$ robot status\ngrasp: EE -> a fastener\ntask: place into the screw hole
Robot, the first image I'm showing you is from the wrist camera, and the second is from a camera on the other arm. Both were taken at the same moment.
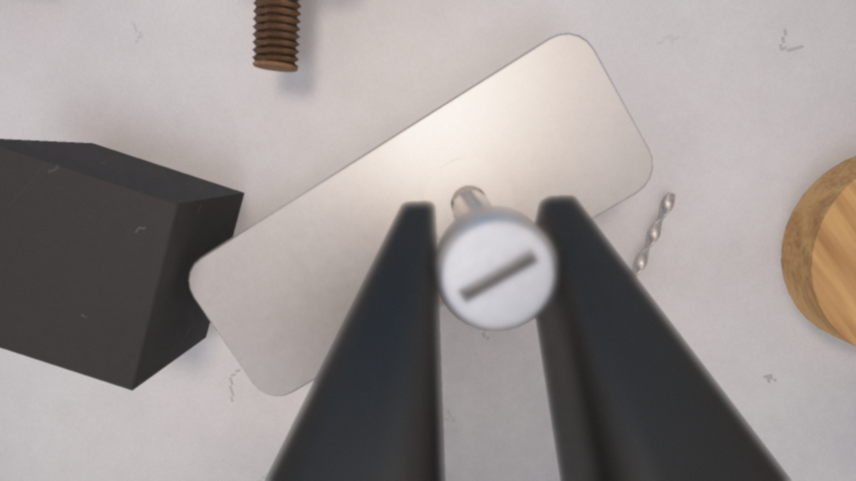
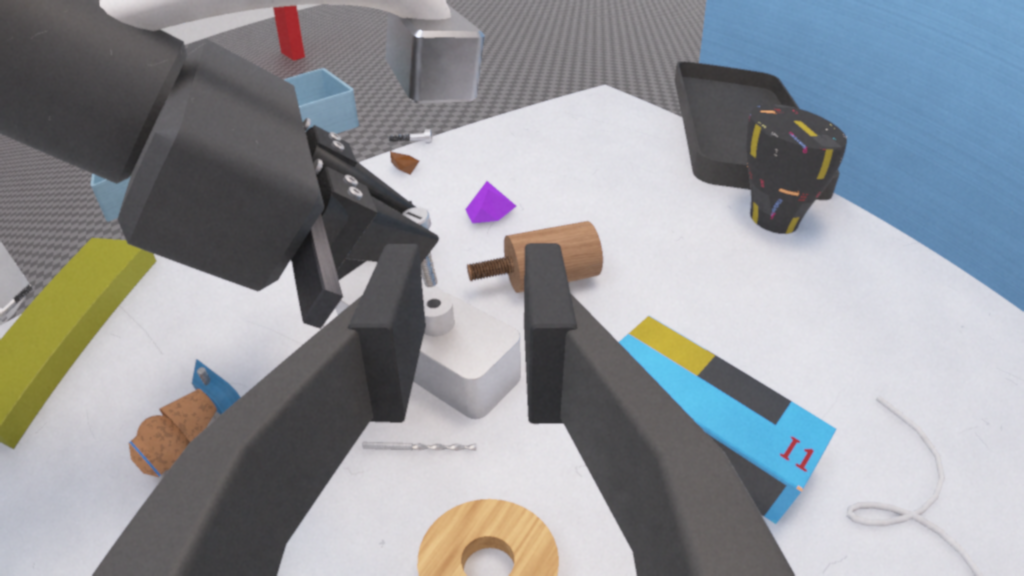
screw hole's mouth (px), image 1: (469, 203)
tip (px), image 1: (471, 208)
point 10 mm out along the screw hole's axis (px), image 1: (471, 208)
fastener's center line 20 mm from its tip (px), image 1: (482, 237)
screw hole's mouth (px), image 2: (433, 303)
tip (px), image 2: (431, 283)
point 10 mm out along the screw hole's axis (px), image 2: (431, 285)
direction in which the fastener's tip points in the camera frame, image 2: [0.09, 0.71, 0.70]
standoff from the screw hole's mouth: 11.4 mm
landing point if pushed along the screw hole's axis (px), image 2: (434, 303)
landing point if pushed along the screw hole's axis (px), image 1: (469, 202)

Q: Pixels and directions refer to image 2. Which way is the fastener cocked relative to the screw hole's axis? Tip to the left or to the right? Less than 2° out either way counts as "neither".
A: right

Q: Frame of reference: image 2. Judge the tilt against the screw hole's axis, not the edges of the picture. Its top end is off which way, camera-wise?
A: Toward the camera.

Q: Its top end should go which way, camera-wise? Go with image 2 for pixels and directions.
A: Away from the camera.
